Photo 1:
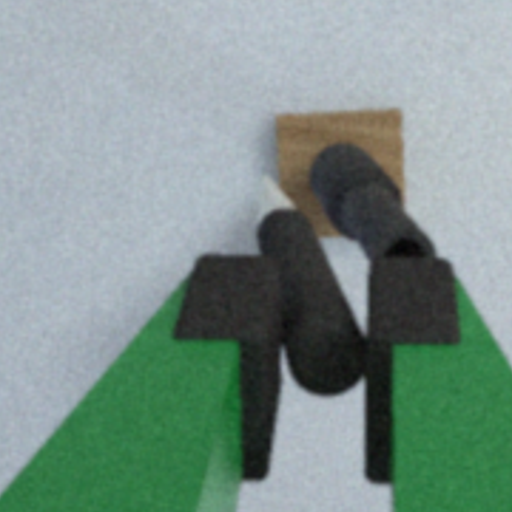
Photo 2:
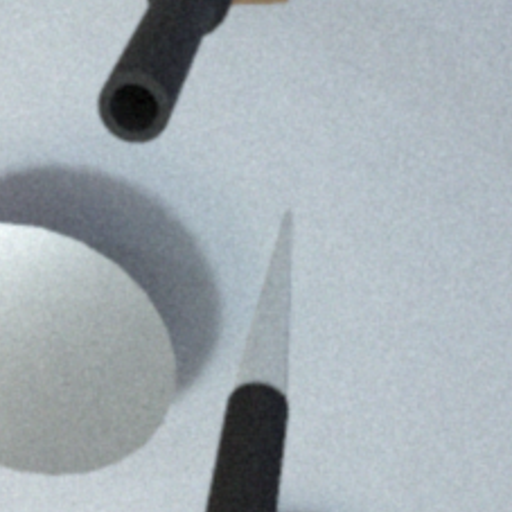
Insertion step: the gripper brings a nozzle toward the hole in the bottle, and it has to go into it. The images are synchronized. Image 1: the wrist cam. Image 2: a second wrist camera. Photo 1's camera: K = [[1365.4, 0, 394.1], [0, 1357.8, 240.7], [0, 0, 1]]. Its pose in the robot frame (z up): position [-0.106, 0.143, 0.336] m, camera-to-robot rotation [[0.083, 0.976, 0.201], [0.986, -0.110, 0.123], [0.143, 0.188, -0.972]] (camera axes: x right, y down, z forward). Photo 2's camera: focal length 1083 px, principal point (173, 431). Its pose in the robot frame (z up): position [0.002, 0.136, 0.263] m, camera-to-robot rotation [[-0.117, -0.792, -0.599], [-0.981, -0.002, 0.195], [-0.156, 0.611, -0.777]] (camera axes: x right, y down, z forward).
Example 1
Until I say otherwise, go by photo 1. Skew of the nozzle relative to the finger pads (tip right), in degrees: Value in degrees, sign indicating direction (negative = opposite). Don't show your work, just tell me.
-8
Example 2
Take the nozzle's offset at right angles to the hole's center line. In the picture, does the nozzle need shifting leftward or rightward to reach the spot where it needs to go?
It needs shifting rightward.
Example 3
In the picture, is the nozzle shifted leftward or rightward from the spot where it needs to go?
It's shifted leftward.
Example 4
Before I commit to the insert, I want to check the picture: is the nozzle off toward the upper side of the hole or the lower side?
It's off toward the upper side in the picture.
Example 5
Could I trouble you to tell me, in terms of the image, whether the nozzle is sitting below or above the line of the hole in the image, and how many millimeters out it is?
Above, 15 mm
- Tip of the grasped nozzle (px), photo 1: (265, 179)
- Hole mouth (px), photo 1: (405, 259)
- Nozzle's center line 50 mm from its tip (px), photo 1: (285, 235)
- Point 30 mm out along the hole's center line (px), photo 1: (435, 299)
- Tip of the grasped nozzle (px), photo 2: (288, 214)
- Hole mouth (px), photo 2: (134, 108)
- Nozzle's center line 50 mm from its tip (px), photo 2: (257, 408)
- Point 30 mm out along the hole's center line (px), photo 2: (91, 196)
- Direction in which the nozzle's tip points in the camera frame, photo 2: [0.16, -0.61, 0.78]
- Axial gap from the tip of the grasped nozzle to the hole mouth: 3 mm
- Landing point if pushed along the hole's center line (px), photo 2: (290, 204)
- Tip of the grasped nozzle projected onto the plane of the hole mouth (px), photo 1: (264, 177)
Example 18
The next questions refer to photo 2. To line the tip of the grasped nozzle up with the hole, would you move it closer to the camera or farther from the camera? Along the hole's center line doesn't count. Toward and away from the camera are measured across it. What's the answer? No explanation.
Closer
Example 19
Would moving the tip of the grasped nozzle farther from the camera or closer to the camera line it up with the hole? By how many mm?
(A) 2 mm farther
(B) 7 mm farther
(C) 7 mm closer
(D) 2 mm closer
C
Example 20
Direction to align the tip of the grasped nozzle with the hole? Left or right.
Left
